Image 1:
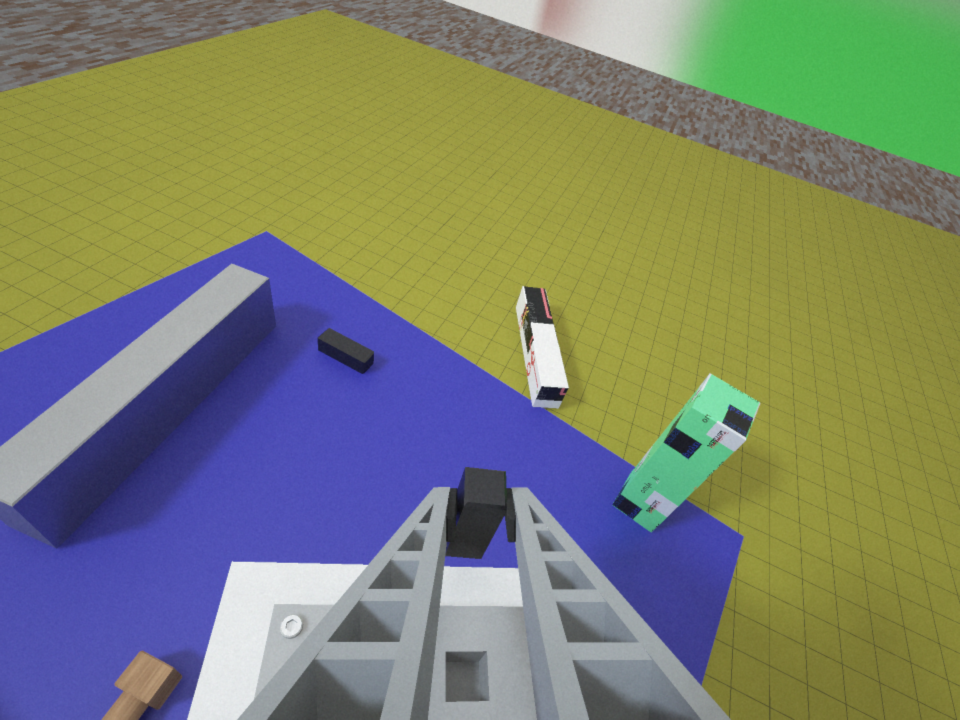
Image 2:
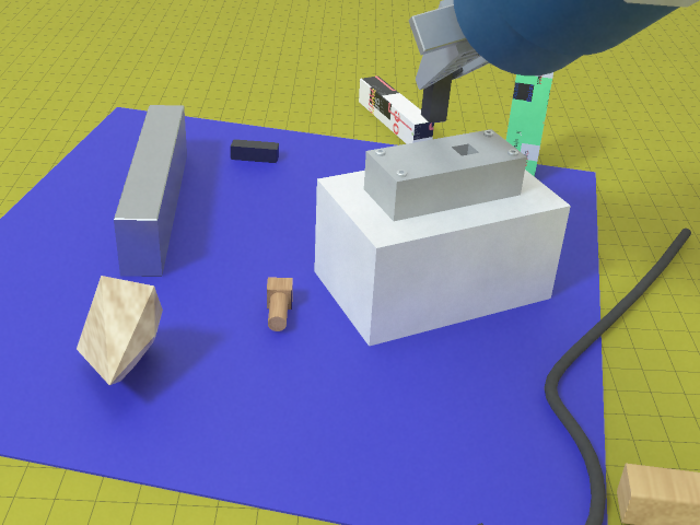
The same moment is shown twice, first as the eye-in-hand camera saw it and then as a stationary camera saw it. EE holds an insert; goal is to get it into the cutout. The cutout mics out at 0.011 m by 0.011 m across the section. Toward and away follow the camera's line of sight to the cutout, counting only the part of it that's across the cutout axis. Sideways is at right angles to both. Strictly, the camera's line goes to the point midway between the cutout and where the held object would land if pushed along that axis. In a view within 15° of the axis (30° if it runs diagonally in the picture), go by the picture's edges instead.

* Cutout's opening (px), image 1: (467, 675)
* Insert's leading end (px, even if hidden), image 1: (463, 540)
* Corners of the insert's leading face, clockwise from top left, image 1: (448, 524), (478, 526), (478, 557), (446, 554)
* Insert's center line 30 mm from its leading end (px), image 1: (483, 492)
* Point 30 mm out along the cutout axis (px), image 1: (490, 645)
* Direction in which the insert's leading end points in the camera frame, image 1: [-0.20, 0.66, 0.72]
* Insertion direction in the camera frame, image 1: [-0.19, 0.67, 0.72]
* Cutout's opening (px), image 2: (465, 149)
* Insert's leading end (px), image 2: (433, 119)
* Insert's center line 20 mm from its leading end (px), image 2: (437, 85)
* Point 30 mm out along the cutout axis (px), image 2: (472, 97)
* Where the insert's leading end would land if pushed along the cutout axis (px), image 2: (432, 123)
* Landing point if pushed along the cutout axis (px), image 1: (461, 544)

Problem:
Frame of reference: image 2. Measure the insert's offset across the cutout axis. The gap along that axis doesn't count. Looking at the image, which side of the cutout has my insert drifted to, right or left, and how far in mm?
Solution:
Left, 19 mm

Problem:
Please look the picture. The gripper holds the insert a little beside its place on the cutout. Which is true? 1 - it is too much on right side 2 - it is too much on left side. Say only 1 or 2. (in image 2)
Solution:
2

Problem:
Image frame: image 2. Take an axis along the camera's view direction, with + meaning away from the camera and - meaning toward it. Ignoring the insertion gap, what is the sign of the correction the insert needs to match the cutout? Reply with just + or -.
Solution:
-

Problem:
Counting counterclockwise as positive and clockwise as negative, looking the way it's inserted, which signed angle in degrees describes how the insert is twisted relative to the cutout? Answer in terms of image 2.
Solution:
-3°
